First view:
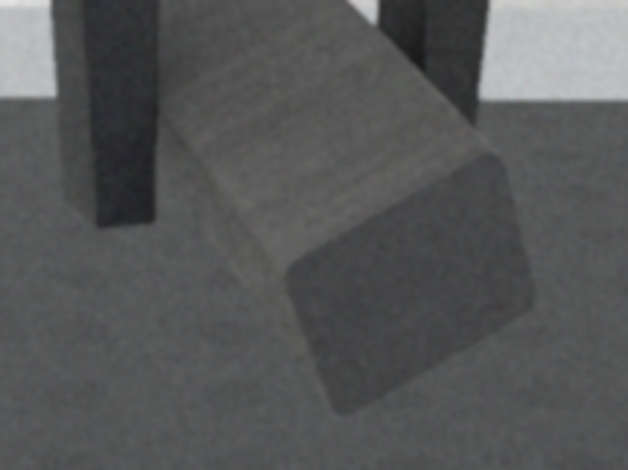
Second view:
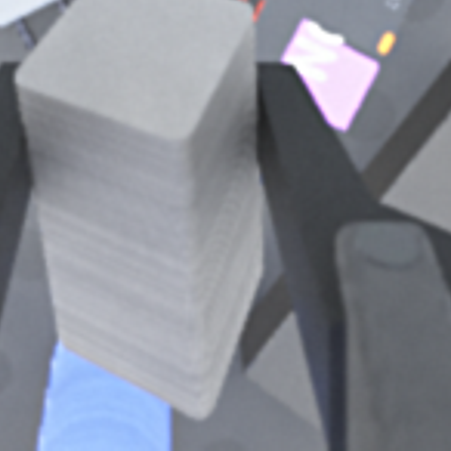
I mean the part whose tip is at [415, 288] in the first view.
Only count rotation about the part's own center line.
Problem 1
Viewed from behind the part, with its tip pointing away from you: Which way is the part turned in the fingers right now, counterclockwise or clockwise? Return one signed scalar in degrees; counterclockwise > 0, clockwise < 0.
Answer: -26.7
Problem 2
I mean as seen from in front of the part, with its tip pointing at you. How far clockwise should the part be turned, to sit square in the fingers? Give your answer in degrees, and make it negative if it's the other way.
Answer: 26.7
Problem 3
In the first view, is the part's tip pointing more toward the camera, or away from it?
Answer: Toward
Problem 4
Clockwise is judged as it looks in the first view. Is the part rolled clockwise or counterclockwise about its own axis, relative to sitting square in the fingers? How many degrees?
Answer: Counterclockwise, 26.7°
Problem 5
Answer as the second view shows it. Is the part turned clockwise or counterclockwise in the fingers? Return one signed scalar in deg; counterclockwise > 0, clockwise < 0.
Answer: -26.7
